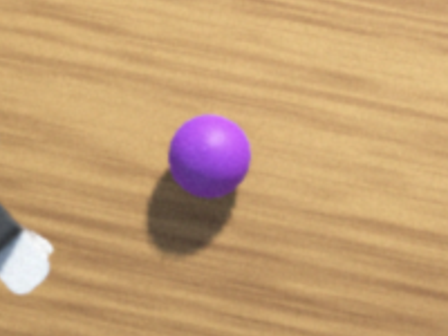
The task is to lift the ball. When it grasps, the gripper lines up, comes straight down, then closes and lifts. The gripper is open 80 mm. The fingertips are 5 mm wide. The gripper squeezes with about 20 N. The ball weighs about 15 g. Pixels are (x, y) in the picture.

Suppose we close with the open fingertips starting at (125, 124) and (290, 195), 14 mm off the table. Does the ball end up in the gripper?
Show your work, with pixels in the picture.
Way in: clear.
The fingers overlap it by 22 mm from their tips.
Width at the pads: 35 mm
Once gripped, the pads press on it head-on.
Weight: about 15 g
Center of mass: (209, 156), 1 mm horizontally from the middle of where it's gripped
The pads can hold that.
Answer: Yes
